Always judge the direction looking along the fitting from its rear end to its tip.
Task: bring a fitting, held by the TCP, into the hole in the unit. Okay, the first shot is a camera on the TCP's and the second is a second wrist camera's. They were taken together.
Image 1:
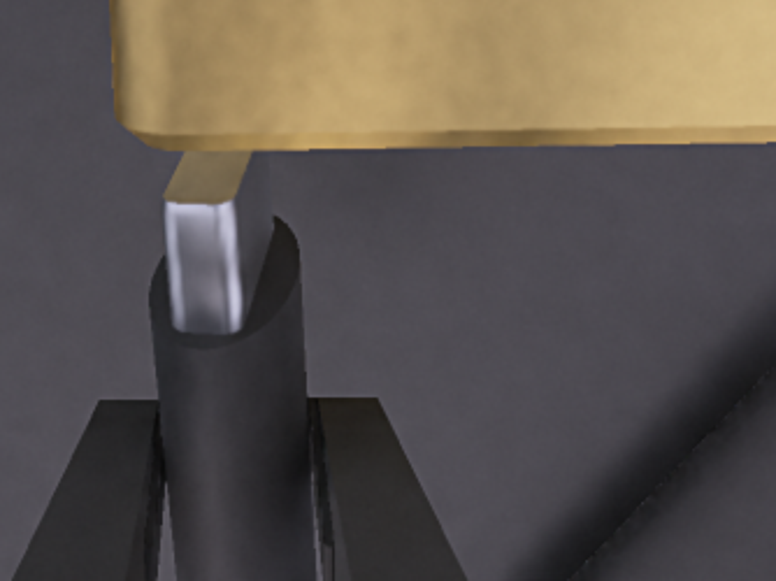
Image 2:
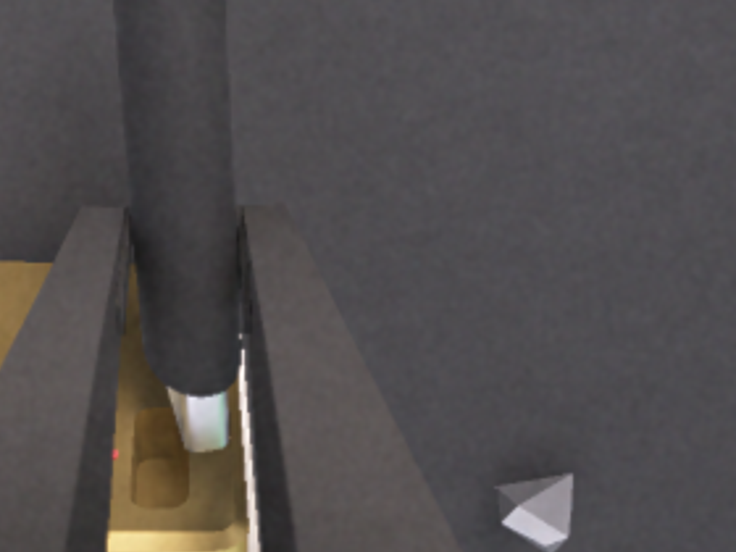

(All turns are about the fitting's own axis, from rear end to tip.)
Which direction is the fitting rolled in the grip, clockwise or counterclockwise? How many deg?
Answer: 11° counterclockwise

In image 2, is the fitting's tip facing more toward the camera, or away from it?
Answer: Away
